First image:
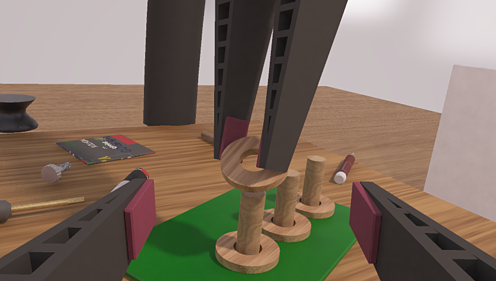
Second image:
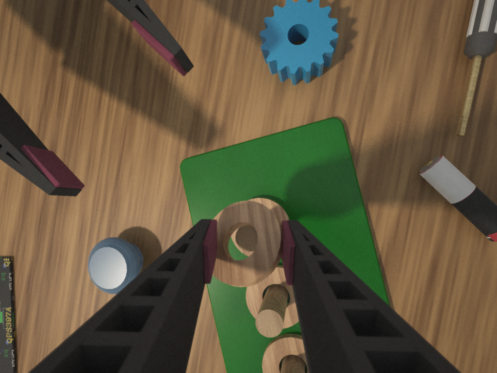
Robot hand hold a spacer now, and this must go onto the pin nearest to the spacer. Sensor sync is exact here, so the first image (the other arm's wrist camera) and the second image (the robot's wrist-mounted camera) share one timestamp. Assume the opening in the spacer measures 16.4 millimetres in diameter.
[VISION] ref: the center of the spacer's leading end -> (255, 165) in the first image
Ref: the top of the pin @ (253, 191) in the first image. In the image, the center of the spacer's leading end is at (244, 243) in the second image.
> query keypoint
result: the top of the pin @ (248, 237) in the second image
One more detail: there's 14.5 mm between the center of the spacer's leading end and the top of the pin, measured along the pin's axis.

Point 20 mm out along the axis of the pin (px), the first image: (257, 156)
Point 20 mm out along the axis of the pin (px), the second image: (239, 245)
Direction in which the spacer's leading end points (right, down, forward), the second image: [0.43, 0.41, 0.81]
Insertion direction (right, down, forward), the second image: [0.20, 0.00, 0.98]
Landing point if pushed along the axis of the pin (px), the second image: (250, 238)
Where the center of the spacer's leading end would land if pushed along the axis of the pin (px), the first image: (252, 190)

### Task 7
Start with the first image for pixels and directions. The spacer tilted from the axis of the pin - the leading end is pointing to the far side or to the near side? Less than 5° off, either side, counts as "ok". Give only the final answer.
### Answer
Far side

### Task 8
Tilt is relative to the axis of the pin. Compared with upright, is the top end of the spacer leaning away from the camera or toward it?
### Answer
toward

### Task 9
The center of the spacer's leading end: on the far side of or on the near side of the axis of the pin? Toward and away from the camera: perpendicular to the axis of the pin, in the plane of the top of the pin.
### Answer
Far side

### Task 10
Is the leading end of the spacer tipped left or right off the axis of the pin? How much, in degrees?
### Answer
6° right
